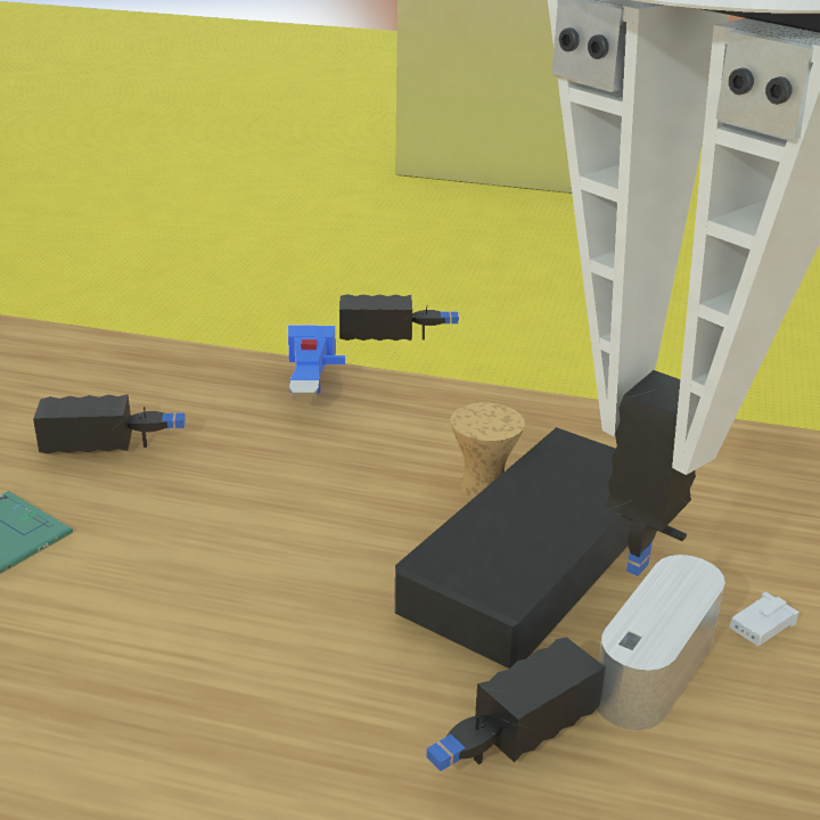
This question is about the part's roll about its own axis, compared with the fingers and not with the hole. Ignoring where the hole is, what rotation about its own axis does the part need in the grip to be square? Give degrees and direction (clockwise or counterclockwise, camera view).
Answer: 12° clockwise
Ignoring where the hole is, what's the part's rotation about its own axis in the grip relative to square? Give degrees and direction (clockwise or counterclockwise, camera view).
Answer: 12° counterclockwise
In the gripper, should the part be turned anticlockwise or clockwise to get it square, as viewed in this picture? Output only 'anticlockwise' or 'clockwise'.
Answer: clockwise
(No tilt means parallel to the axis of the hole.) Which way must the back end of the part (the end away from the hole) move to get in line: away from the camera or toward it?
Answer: Away from the camera
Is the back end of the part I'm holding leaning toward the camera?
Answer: Yes.
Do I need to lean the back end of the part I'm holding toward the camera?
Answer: No.
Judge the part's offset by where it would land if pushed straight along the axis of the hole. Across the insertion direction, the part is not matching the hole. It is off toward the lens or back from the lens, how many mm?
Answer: Toward the lens, 4.0 mm.
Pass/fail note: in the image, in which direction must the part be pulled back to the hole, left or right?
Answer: Right
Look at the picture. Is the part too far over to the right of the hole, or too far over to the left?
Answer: left
